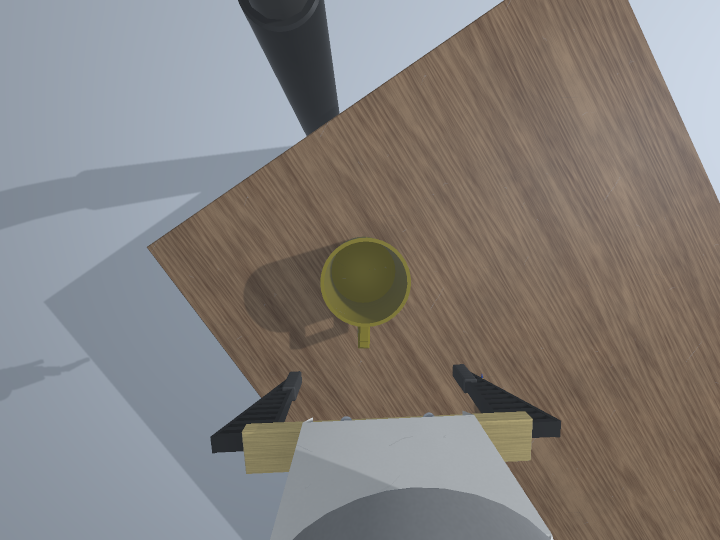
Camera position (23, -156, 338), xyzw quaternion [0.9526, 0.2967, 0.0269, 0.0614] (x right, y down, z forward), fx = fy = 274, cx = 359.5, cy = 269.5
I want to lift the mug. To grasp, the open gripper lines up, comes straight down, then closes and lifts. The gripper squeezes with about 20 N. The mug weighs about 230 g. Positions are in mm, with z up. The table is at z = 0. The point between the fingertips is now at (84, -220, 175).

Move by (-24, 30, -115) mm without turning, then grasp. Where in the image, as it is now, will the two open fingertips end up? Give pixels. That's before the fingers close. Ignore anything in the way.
(320, 283) and (412, 280)

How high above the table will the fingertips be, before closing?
60 mm

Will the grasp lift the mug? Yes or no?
Yes
